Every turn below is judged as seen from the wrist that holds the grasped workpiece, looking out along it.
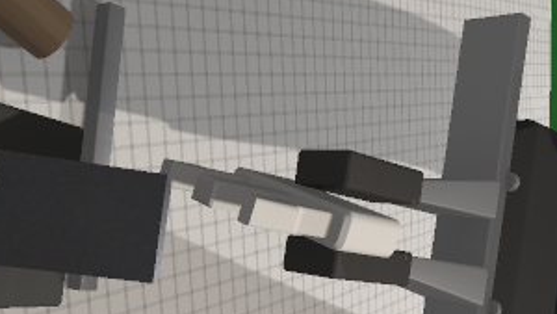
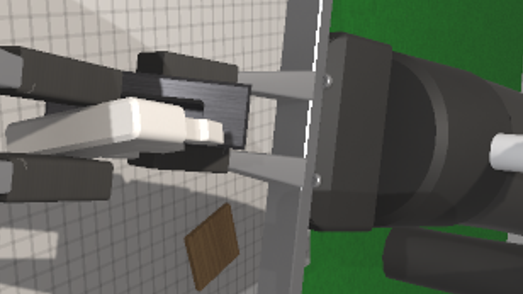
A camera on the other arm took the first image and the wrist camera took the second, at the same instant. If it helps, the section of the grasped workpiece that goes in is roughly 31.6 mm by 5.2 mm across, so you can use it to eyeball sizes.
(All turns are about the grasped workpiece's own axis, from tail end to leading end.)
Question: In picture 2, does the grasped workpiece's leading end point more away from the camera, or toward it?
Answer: Away
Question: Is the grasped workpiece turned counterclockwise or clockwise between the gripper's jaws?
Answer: Counterclockwise
